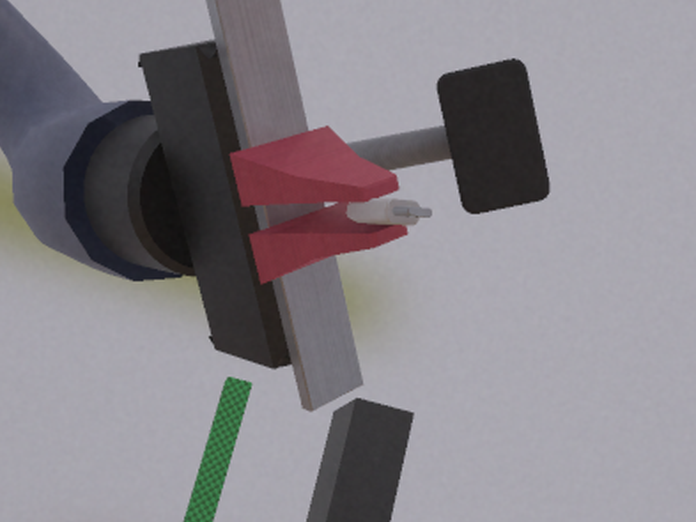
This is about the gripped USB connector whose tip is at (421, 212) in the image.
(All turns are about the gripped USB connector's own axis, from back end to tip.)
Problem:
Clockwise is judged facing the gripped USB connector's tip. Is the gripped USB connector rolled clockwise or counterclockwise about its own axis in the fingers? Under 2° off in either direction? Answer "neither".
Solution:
clockwise

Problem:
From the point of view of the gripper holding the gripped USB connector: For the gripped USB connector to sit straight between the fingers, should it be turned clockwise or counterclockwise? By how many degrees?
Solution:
clockwise, 21°
